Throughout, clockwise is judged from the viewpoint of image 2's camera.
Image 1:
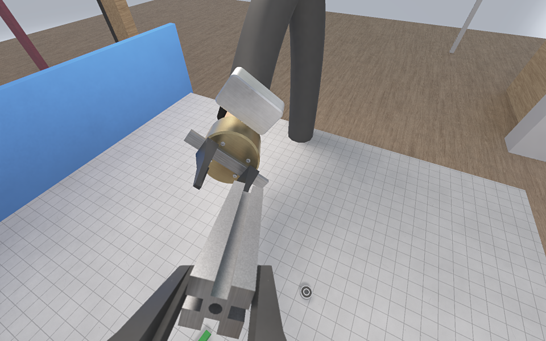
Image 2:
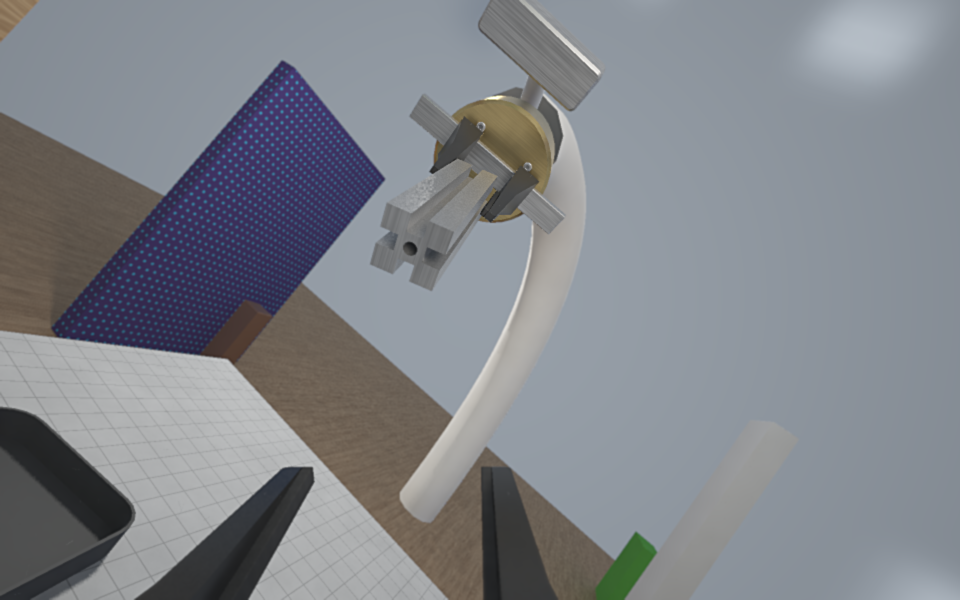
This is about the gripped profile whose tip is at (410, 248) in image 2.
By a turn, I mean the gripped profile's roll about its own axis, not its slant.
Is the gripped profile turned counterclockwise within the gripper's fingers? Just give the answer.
yes
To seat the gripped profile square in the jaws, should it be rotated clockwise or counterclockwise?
clockwise
